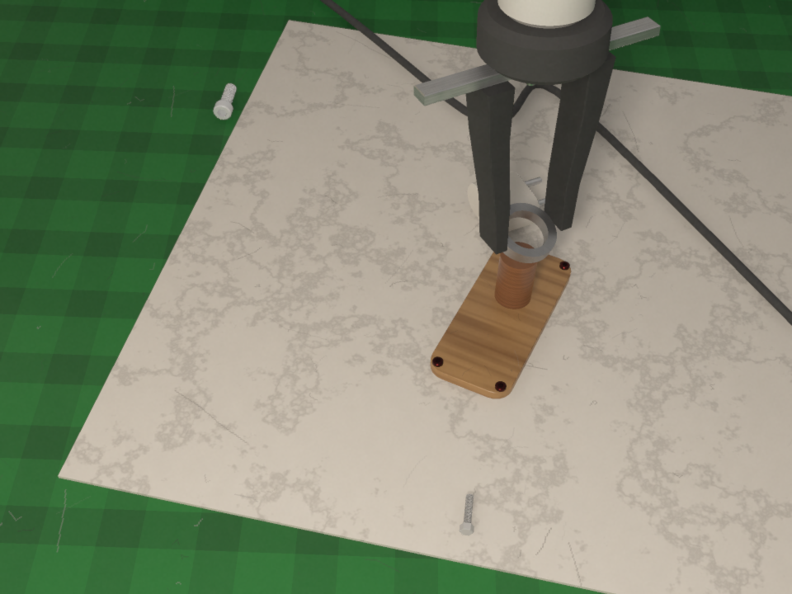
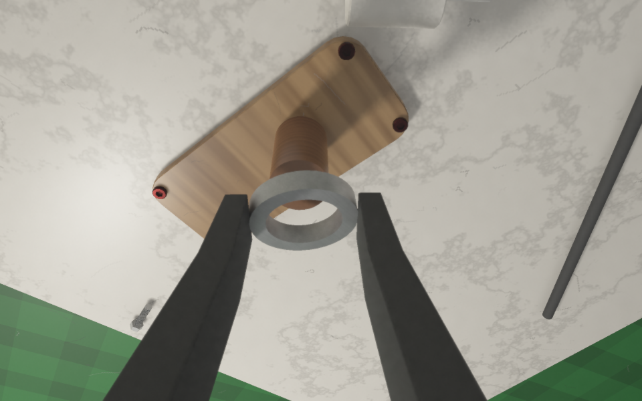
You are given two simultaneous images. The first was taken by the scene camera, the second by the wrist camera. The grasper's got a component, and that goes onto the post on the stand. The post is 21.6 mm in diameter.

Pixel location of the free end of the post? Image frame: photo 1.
[519, 255]
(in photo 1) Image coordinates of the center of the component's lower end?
[522, 236]
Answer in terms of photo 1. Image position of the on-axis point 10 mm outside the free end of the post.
[521, 242]
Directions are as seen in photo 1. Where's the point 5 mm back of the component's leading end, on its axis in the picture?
[525, 231]
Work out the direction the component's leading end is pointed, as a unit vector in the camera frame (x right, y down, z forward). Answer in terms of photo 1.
[-0.23, 0.47, 0.85]
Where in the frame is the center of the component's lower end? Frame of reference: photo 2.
[302, 204]
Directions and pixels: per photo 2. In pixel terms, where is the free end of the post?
[299, 186]
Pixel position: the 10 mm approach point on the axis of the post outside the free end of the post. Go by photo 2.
[298, 202]
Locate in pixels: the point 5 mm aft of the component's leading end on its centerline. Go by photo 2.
[303, 216]
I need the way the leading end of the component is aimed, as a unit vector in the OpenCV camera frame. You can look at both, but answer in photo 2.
[-0.10, -0.81, 0.58]
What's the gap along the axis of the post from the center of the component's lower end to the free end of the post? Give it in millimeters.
13 mm
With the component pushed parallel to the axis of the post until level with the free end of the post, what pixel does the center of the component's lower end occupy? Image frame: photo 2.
[303, 182]
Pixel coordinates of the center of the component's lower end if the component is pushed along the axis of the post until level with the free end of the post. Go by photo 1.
[520, 252]
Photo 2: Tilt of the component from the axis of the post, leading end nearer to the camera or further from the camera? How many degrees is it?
17° nearer
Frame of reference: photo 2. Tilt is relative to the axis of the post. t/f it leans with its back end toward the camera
false
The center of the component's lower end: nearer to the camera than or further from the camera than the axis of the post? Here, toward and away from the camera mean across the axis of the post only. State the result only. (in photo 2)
Nearer
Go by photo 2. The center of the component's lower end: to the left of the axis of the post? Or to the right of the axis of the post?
Right
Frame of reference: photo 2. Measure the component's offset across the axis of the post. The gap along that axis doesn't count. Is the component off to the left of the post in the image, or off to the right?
It's off to the right.
